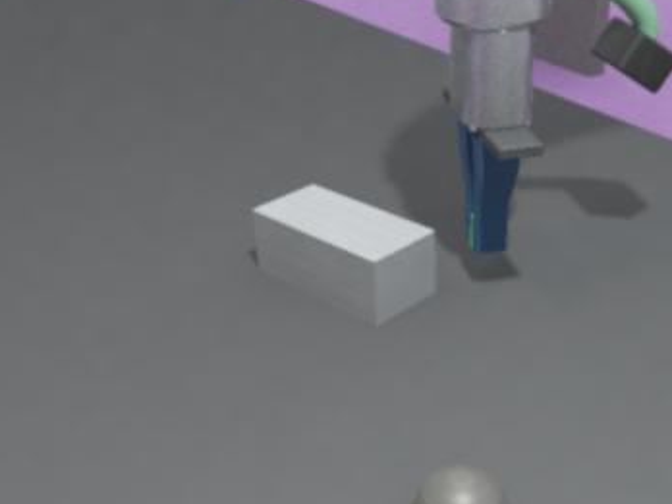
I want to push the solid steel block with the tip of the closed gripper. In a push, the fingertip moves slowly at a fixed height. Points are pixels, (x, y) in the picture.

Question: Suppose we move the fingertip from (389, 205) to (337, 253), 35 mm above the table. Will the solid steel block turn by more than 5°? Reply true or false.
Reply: true
